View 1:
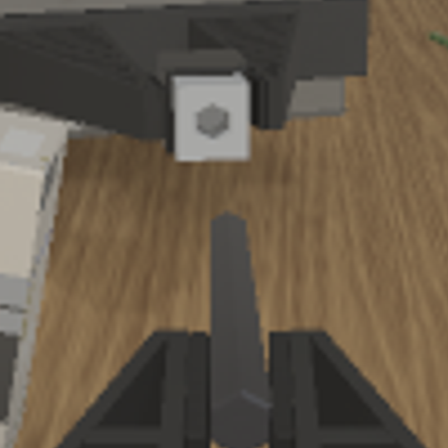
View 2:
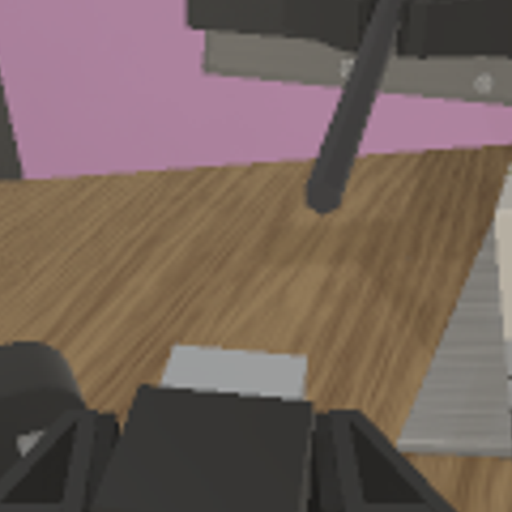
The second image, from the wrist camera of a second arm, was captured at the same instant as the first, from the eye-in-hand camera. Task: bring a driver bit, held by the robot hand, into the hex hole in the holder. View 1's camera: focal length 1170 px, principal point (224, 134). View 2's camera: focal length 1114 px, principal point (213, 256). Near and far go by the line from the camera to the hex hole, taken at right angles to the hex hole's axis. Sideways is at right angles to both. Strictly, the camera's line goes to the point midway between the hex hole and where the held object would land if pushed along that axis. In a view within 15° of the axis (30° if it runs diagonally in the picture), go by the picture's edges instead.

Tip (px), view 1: (227, 230)
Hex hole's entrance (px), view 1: (212, 122)
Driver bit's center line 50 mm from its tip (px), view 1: (234, 334)
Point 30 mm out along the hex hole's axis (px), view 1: (233, 168)
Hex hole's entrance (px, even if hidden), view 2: (239, 408)
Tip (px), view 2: (321, 199)
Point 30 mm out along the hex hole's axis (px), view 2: (273, 270)
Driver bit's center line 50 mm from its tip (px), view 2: (374, 52)
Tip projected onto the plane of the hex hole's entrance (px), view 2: (278, 425)
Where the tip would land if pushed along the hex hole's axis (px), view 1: (191, 132)
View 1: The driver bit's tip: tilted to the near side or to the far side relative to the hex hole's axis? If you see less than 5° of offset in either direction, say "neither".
Far side
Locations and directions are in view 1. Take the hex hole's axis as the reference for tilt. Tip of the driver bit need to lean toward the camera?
Yes
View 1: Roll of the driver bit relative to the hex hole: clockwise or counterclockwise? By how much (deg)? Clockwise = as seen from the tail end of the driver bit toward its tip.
Clockwise, 1°
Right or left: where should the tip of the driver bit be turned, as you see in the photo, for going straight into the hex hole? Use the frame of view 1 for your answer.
left
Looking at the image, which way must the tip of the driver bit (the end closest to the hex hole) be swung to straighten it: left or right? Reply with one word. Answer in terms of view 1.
left
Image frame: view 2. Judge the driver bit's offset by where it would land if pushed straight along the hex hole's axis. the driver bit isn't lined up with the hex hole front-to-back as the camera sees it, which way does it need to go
forward, toward the camera
